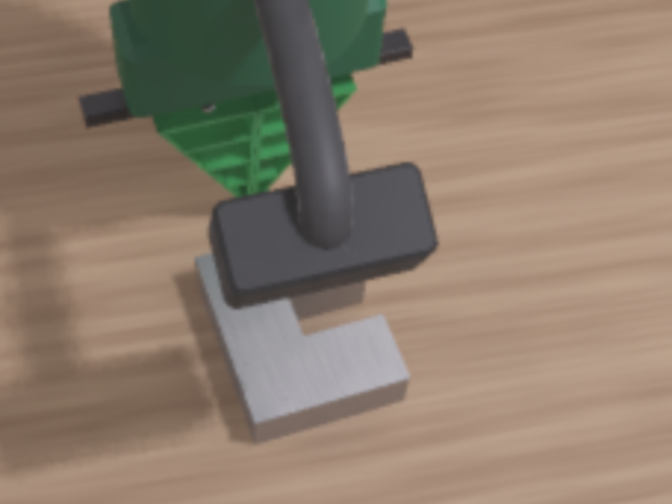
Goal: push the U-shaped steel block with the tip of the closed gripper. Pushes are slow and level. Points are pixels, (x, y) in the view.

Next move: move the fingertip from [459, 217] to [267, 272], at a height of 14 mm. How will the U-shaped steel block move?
It slides, and turns counterclockwise by about 35° (seen from above).
